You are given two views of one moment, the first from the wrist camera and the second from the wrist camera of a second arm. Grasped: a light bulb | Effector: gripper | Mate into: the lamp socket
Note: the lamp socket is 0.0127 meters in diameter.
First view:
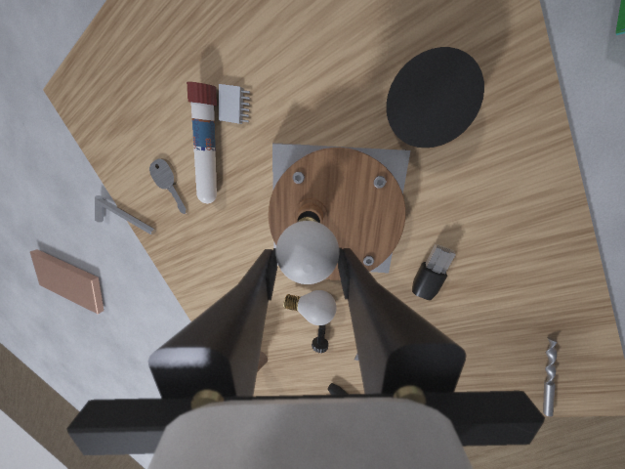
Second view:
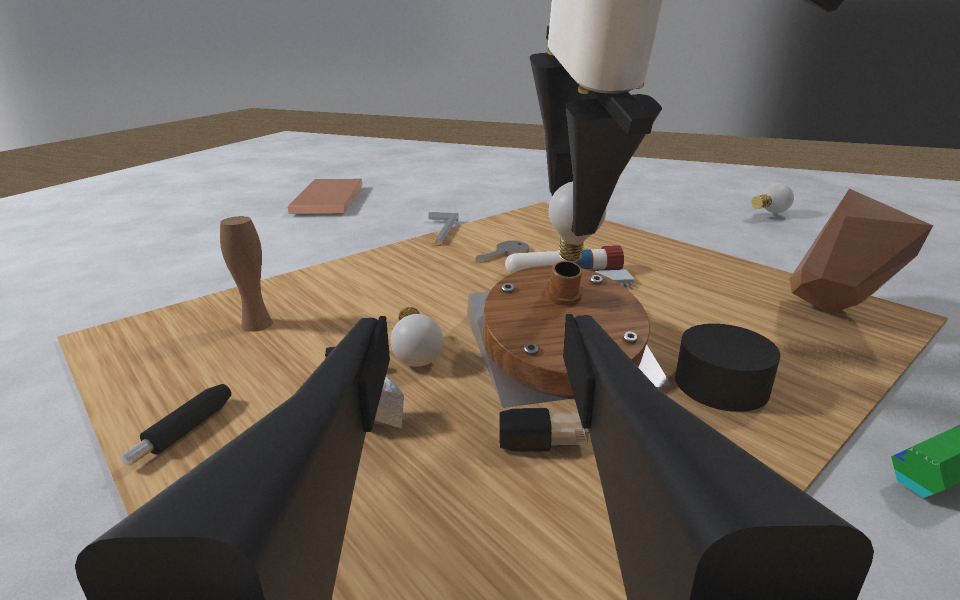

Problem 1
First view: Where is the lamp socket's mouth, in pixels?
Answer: x=308, y=222
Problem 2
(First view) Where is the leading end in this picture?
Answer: x=307, y=227
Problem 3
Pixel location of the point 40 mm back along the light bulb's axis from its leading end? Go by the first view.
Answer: x=307, y=268
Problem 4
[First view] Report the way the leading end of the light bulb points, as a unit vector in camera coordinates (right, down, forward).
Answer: [-0.02, -0.43, 0.90]
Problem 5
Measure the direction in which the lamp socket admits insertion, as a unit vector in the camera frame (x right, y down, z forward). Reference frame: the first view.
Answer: [0.07, -0.37, 0.92]
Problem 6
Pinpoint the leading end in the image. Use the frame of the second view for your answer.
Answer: x=570, y=255
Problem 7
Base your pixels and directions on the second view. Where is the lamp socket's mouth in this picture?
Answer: x=567, y=269
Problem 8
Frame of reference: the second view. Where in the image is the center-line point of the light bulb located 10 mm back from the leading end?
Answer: x=572, y=239
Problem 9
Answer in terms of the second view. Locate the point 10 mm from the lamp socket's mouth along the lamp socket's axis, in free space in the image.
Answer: x=570, y=252
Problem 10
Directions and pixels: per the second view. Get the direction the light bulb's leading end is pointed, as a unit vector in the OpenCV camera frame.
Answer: [-0.02, 0.70, 0.71]
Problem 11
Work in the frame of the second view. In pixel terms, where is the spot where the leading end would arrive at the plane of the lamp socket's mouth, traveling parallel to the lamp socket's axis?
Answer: x=567, y=269
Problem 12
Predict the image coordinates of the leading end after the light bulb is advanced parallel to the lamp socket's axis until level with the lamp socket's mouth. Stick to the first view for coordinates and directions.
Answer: x=308, y=222
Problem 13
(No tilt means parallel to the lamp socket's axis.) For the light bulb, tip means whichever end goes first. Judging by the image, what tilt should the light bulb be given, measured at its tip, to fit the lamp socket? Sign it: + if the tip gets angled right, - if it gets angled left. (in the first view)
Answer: 6°
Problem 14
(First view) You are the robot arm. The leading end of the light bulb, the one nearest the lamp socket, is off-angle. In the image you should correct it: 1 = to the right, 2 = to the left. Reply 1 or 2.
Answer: 1
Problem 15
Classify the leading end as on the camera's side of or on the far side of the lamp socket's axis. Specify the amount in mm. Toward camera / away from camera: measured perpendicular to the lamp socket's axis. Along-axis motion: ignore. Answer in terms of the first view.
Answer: 0 mm
